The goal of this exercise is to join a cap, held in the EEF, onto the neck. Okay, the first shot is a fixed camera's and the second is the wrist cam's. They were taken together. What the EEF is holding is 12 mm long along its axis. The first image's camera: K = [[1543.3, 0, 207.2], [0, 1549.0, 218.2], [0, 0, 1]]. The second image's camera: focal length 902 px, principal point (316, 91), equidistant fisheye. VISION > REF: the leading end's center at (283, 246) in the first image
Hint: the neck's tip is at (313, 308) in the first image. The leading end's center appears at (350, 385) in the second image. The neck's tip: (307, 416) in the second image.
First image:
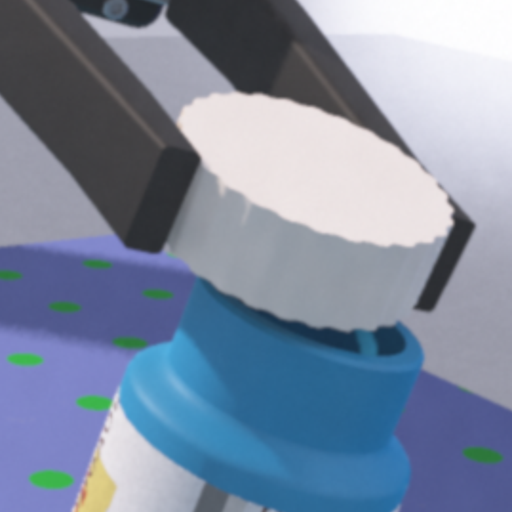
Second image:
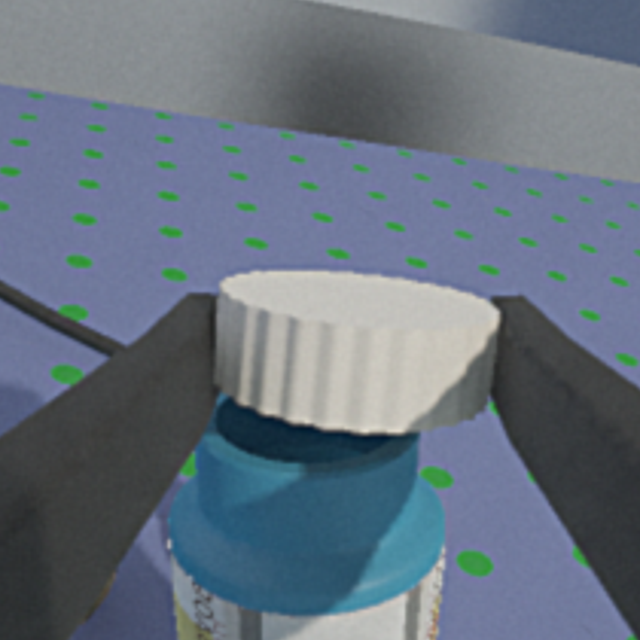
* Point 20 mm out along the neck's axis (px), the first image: (370, 167)
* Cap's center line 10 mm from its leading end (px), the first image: (311, 179)
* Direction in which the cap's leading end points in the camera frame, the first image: [-0.32, 0.84, 0.44]
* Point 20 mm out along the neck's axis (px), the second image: (307, 282)
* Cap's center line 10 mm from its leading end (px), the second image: (358, 313)
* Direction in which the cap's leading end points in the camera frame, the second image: [-0.10, 0.99, -0.04]
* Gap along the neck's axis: 6.4 mm
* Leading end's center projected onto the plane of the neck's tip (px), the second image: (349, 427)
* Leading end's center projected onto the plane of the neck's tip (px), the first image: (266, 290)
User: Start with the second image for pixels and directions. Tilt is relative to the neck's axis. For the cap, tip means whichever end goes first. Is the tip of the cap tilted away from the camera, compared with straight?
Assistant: No
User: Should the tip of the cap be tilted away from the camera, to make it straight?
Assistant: Yes
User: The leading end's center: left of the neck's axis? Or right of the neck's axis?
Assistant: Right
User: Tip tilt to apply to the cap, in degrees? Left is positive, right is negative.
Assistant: -5.2°
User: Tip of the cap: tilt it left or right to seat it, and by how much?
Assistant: Right by 5.2°
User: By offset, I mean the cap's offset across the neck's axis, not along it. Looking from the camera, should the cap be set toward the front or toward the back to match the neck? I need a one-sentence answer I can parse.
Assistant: It should be set toward the back.
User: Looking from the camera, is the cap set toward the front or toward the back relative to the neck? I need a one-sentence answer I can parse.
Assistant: It is set toward the front.
